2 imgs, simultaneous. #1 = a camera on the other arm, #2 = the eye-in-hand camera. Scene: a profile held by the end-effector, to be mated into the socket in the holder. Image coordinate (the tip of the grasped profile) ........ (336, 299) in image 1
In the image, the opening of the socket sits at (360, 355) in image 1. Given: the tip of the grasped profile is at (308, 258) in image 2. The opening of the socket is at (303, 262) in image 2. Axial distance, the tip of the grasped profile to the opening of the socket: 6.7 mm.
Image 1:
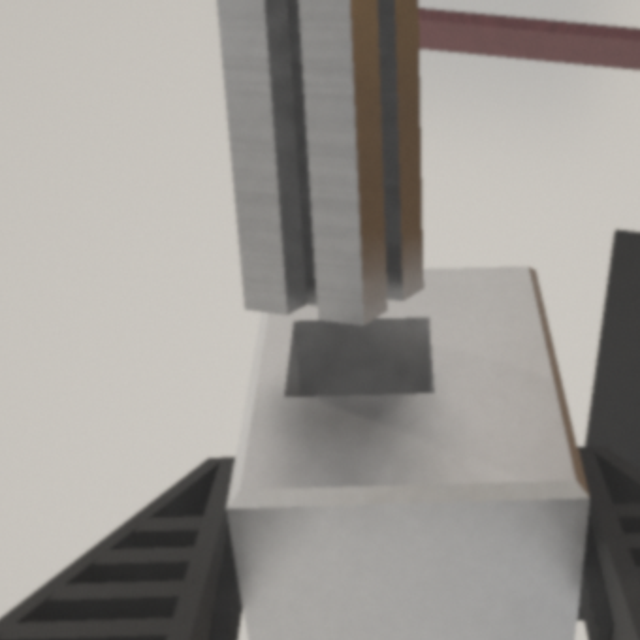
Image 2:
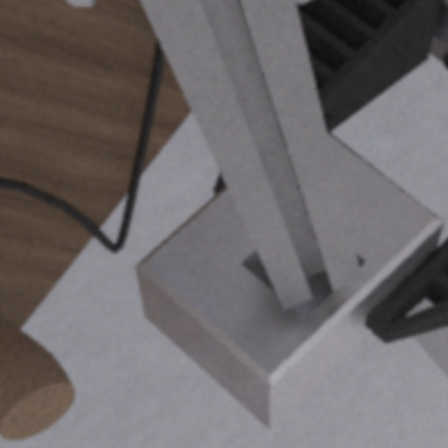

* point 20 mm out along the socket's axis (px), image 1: (351, 193)
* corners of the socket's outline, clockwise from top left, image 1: (293, 320), (429, 317), (434, 393), (283, 397)
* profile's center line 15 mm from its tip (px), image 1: (329, 164)
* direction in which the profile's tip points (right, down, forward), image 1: [0.02, 0.90, 0.43]
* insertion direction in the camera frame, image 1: [0.01, 0.79, 0.61]
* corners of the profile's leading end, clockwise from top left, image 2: (256, 238), (332, 207), (362, 279), (284, 309)
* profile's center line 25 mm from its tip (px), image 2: (290, 208)
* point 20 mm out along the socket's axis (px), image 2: (307, 207)
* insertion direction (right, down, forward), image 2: [0.05, 0.40, 0.91]
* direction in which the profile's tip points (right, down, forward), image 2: [0.21, 0.25, 0.95]
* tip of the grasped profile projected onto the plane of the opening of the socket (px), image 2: (307, 275)
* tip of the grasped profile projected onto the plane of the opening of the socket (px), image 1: (340, 348)
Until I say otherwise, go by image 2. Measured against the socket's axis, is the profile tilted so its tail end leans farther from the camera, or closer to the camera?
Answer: closer
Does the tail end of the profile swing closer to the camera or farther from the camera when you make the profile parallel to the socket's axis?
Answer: farther
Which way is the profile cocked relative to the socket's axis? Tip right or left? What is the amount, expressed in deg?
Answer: 8° right
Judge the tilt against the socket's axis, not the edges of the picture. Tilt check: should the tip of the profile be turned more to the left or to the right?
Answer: left
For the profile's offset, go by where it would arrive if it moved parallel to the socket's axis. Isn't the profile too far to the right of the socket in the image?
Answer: Yes
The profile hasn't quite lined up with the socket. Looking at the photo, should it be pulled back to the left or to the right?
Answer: It should be pulled back to the left.
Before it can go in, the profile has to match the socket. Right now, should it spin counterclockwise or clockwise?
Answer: counterclockwise
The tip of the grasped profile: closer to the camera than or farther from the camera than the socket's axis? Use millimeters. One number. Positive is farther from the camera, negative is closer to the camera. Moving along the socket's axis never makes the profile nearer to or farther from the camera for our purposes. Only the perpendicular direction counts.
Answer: -3
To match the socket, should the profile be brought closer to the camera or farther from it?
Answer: Farther
